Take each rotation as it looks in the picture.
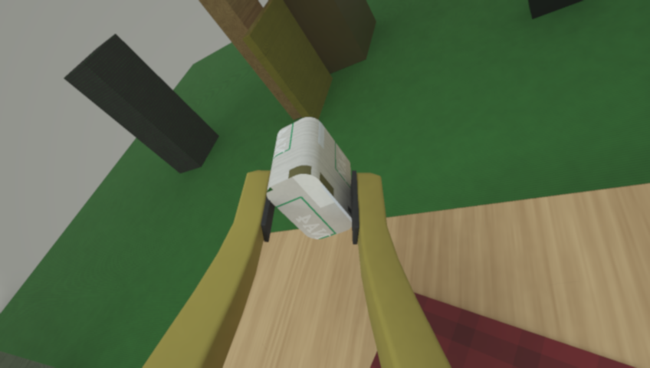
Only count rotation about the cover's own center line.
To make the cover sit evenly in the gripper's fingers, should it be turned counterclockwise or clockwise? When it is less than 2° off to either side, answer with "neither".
Clockwise
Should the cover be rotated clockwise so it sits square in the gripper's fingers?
Yes
